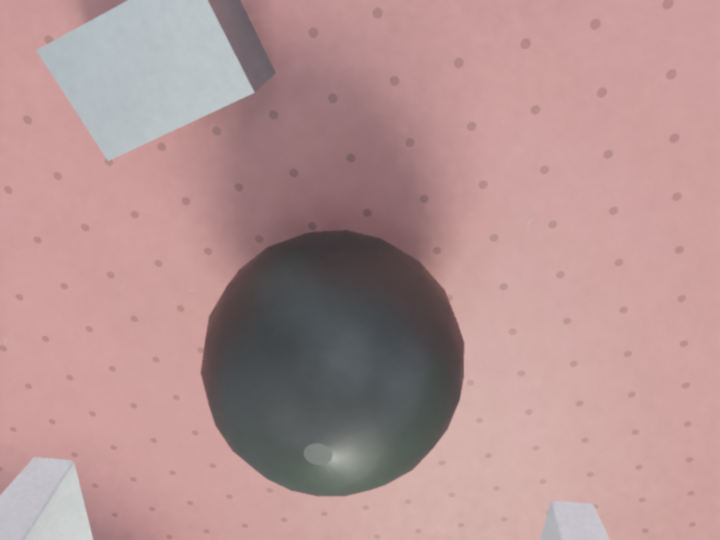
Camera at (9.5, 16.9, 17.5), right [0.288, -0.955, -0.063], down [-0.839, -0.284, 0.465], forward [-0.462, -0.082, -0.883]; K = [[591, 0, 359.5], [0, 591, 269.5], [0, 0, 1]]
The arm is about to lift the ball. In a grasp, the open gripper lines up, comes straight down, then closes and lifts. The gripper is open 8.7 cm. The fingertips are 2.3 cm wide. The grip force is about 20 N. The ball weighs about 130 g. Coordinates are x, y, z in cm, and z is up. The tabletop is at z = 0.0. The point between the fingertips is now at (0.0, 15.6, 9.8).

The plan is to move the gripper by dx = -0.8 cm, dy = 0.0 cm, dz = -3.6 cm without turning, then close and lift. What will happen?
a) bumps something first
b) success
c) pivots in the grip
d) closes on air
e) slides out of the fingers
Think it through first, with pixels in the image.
Open fingertips: (149, 408) and (493, 436)
Their height above the table: 6.2 cm
Way in: clear.
The fingers overlap it by 1.2 cm from their tips.
They meet a corner or a slope.
That's too steep for friction to hold.
Answer: e
